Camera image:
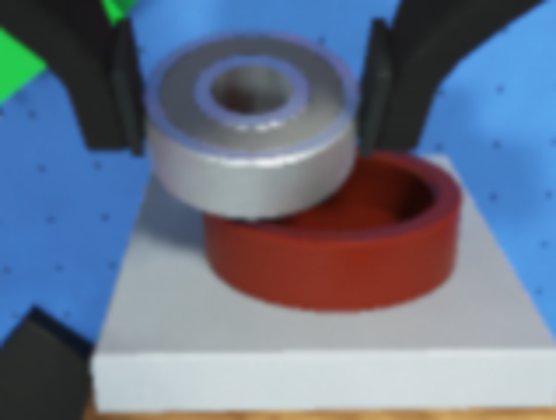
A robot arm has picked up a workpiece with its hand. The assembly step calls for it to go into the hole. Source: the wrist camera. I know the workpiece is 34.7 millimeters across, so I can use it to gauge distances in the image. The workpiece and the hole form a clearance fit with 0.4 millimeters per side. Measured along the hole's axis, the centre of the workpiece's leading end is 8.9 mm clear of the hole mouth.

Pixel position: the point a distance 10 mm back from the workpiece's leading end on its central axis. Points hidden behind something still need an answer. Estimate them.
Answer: (251,96)
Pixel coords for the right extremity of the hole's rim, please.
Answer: (432,184)
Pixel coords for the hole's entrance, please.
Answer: (330,184)
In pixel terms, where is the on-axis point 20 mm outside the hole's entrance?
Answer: (333,73)
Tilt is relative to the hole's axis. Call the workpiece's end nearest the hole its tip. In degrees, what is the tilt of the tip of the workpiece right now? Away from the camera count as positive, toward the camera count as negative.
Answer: +21°
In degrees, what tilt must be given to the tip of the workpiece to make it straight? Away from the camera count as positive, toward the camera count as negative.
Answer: -21°
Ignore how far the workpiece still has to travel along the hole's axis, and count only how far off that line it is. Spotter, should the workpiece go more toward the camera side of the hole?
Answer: No
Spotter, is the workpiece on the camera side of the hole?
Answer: Yes
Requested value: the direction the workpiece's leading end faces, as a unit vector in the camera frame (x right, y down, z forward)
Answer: [0.00, 0.69, 0.72]
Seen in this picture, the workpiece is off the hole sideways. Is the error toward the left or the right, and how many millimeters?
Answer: Toward the left, 13.7 mm
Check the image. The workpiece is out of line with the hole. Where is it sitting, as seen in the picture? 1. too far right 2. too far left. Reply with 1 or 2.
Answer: 2
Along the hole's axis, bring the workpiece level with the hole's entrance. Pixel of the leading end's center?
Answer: (252,192)
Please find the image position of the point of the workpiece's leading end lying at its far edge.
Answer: (256,81)
